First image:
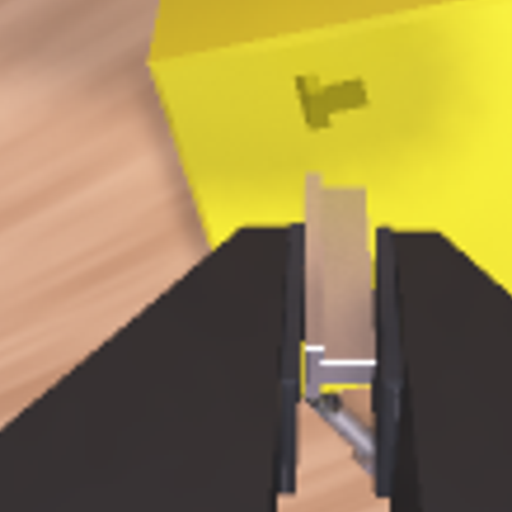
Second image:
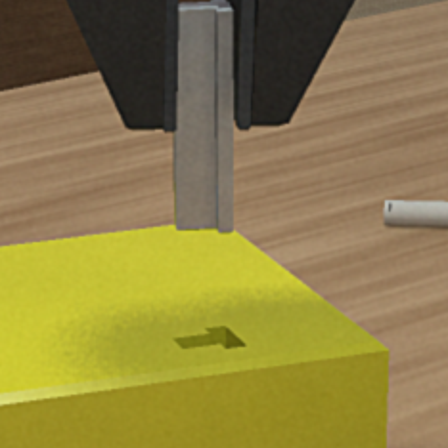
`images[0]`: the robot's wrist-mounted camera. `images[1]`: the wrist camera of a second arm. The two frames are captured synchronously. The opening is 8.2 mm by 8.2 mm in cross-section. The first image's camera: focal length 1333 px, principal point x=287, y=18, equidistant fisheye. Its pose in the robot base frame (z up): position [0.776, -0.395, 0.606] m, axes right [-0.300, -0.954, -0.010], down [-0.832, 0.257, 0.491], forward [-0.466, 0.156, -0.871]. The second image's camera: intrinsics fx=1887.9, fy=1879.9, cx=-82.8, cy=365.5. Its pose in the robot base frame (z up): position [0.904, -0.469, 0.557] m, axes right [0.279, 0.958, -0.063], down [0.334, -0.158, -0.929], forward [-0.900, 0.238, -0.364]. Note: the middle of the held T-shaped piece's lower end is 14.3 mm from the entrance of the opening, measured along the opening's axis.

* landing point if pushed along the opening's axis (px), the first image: x=332, y=127
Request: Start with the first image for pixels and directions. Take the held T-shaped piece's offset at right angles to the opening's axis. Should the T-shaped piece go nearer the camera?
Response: Yes
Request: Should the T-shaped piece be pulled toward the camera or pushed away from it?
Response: pulled
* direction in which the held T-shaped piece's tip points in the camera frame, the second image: [0.06, 0.93, 0.36]
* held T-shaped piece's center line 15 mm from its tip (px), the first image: x=336, y=280
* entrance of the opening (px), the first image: x=333, y=98
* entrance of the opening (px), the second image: x=207, y=339
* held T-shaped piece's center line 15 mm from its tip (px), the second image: x=201, y=115
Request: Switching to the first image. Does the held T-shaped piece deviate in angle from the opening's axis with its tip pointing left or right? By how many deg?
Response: 0°
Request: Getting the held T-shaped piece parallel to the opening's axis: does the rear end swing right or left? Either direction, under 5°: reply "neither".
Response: neither
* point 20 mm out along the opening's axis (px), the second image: x=205, y=194
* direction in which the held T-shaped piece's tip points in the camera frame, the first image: [0.01, -0.49, 0.87]
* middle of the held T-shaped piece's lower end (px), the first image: x=334, y=196
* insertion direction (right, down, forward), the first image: [0.01, -0.49, 0.87]
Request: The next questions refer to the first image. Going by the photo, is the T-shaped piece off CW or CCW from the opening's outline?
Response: It's off 14° CW.
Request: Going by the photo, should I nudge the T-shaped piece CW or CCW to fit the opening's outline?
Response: Nudge it 14° CCW.
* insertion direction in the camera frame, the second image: [0.06, 0.93, 0.36]
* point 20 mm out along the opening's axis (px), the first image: x=336, y=196
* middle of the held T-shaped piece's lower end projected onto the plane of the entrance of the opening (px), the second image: x=203, y=328
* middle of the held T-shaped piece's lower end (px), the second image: x=202, y=227
